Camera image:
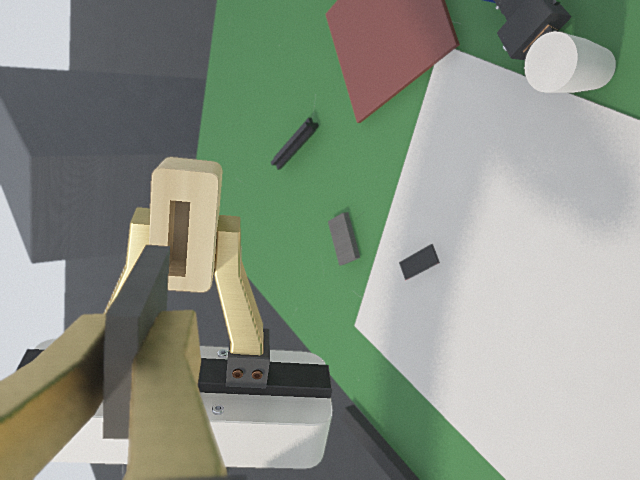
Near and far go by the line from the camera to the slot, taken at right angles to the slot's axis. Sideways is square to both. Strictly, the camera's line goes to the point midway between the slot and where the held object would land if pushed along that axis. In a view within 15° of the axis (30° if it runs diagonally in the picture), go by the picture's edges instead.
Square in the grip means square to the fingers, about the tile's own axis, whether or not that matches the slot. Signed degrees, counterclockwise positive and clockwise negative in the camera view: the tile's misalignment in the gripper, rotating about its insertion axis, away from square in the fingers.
-9°
